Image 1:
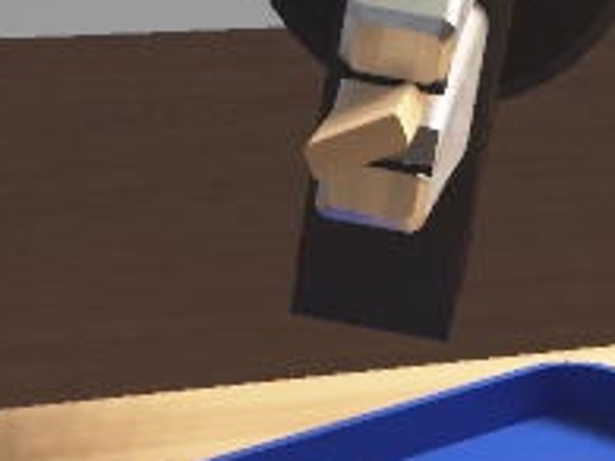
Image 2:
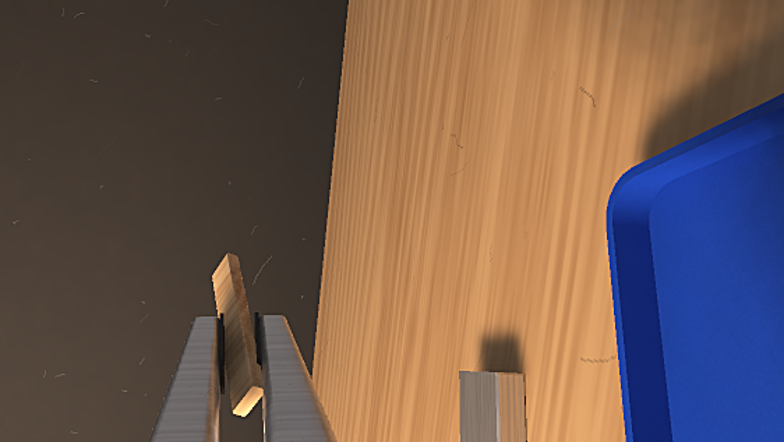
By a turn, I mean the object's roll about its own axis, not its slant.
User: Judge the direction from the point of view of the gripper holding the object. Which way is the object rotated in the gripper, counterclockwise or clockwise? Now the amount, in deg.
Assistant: 31° clockwise
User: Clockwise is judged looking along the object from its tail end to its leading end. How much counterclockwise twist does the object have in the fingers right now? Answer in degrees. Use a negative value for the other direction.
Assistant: -31
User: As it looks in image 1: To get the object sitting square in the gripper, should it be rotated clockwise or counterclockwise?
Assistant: Clockwise
